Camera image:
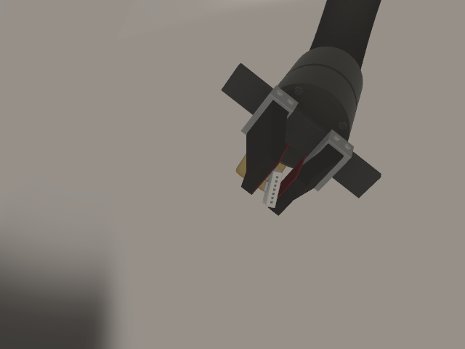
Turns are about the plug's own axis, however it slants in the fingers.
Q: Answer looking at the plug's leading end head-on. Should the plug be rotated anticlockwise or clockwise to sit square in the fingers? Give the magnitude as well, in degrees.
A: clockwise, 25°
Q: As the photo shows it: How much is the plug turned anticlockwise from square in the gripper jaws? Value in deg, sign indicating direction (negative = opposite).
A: 25
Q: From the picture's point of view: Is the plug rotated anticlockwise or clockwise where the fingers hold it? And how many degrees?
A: anticlockwise, 25°
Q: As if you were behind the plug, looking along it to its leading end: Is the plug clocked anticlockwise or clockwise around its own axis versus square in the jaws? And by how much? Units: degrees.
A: clockwise, 25°
